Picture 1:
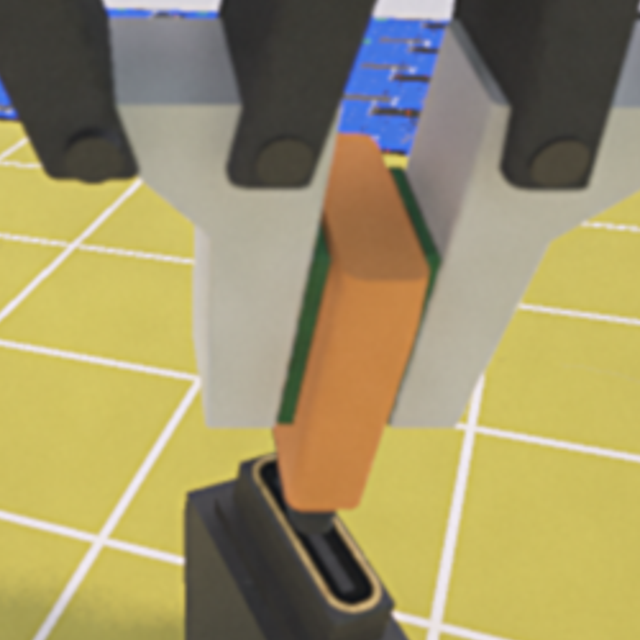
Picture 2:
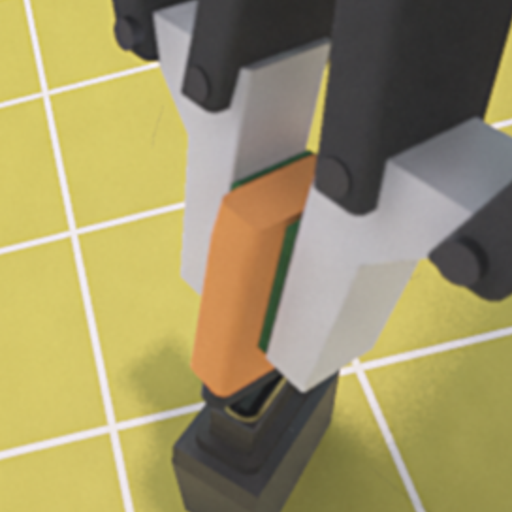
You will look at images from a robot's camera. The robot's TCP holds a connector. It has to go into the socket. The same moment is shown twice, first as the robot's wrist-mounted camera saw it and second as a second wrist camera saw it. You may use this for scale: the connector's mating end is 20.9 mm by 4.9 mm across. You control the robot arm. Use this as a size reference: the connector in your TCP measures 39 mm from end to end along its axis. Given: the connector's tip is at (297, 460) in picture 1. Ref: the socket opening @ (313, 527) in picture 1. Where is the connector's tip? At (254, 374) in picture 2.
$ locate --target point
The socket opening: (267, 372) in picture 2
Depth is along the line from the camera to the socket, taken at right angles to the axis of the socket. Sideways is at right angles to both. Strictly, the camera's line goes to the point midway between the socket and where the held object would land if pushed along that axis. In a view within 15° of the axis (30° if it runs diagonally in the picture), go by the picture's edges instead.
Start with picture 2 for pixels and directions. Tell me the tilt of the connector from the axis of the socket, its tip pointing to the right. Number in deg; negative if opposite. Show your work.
Tip at (254, 374)
30 mm back along its center line: (288, 236)
If it were straight, that would be at (281, 236)
The difference has a component of 7.2 px to the right
At about 7.6 px/mm, that's 7.2 / 7.6 = 0.9 mm
Its tail end leans asin(0.9 / 30) = 2° that way, so its tip points to the left
Answer: -2
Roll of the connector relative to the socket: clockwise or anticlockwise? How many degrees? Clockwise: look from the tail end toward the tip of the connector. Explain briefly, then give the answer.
Across its tip, its midline runs from (244, 363) to (265, 384)
Matched to the socket, that would run from (241, 366) to (268, 381)
So it's rolled about 19° clockwise
Answer: 19° clockwise
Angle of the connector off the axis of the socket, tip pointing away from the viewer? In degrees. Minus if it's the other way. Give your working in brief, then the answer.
If it were straight, the connector would be seen about 39° from end-on
It's seen about 39° from end-on
Its tail end leans 39 - 39 = 0°
Answer: 0
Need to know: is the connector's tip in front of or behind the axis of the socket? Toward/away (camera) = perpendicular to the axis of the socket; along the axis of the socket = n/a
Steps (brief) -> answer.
Picture 2: tip at (254, 374), socket at (267, 372)
Picture 1: tip at (297, 460), socket at (313, 527)
Let g be the gap along the axis, d the offset away from picture 2's camera, and s the offset to the right in picture 2
s ≈ -1.9 mm
In picture 2 it looks -0.8 mm out along the axis: 0.63 g + 0.77 d + 0.01 s = -0.8
In picture 1 it looks 6.8 mm out along the axis: 0.62 g - 0.37 d - 0.69 s = 6.8
Solving: g = 5.5 mm, d = -5.5 mm
Answer: in front
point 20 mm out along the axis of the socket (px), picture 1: (347, 412)
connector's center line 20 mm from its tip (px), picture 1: (326, 342)
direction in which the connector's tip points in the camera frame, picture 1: [-0.02, 0.75, 0.66]
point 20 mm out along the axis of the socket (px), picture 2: (284, 290)
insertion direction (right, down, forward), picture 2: [0.02, 0.75, 0.66]
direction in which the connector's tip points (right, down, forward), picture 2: [-0.02, 0.75, 0.66]
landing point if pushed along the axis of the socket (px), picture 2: (250, 394)
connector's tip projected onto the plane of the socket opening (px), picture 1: (289, 489)
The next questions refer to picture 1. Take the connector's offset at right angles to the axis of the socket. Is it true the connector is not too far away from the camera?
No
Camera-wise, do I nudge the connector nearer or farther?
nearer
